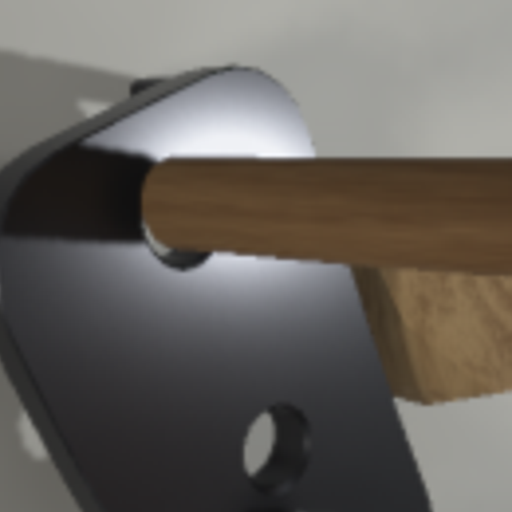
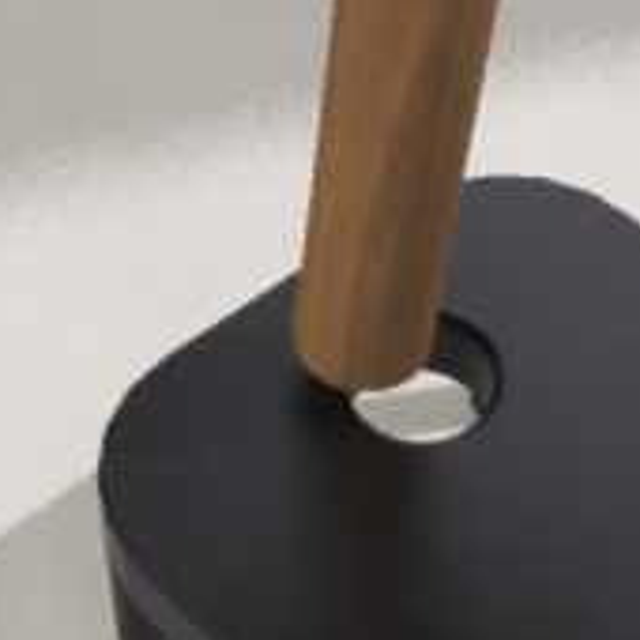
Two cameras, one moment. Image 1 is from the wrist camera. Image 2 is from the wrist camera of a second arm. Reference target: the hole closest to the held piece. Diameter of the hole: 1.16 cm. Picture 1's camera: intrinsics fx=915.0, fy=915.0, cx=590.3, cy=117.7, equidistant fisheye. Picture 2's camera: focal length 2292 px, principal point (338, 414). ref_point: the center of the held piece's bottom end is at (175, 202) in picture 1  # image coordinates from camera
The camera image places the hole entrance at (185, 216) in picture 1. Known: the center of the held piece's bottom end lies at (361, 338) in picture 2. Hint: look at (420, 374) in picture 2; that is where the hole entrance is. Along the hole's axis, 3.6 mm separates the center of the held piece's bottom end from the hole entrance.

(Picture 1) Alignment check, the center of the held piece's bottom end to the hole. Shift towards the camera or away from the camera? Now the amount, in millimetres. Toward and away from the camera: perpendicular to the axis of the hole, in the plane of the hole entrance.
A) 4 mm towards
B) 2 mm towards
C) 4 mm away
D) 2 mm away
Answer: C
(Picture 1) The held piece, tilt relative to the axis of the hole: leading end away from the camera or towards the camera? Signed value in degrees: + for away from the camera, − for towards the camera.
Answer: -5.5
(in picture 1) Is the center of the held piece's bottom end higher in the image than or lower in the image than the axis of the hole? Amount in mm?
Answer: higher, 2 mm
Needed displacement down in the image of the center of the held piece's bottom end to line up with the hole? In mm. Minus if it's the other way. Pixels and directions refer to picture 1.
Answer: 2
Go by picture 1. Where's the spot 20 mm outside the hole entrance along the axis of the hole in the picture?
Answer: (298, 229)
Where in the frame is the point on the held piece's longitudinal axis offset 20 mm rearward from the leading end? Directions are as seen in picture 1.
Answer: (306, 209)
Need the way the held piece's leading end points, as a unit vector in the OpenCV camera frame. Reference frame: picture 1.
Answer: [-0.93, 0.02, 0.36]
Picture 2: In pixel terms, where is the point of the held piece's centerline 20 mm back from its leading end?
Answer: (391, 155)
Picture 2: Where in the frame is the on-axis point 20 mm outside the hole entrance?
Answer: (430, 206)
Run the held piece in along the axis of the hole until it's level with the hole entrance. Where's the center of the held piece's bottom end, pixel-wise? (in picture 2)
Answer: (360, 366)
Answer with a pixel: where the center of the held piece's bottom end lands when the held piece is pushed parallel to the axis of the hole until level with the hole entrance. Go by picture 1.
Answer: (157, 200)
